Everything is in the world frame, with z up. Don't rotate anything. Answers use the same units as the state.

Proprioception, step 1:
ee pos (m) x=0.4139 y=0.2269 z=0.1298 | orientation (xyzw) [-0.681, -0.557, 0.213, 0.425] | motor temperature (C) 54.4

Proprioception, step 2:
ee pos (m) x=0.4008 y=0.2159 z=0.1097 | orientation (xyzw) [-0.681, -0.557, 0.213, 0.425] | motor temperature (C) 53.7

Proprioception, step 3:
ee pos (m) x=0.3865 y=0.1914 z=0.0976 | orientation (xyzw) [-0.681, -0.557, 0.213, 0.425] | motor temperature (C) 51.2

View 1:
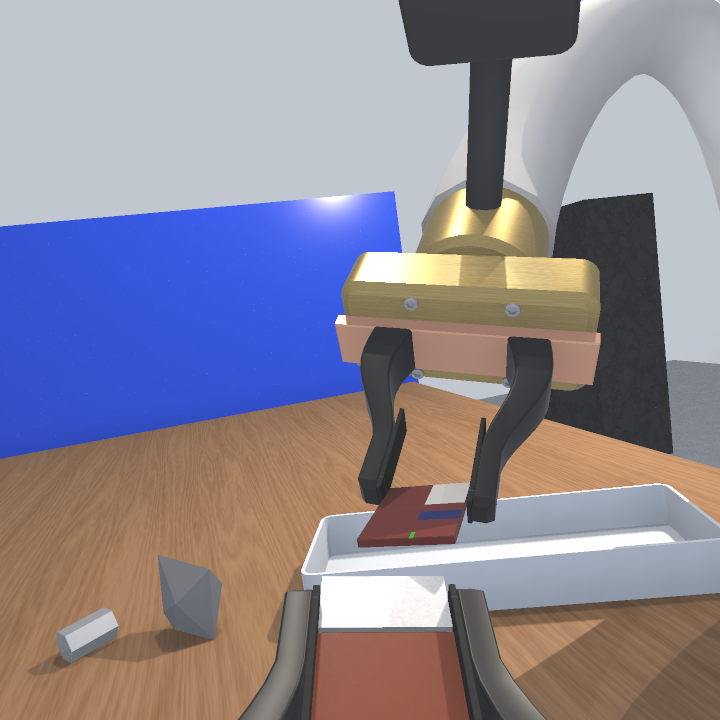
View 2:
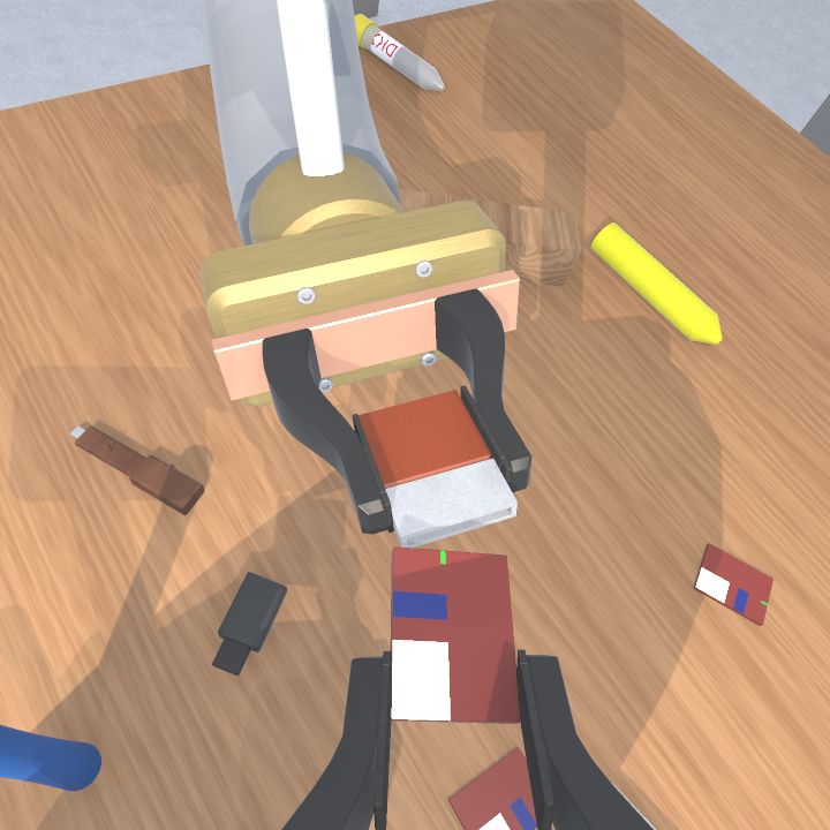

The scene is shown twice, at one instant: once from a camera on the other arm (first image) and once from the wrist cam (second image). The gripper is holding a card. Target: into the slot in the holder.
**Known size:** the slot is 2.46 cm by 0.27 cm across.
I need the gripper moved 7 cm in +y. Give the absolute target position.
x=0.3865 y=0.2614 z=0.0976

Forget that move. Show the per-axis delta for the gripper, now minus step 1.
x=-0.0274 y=-0.0355 z=-0.0322
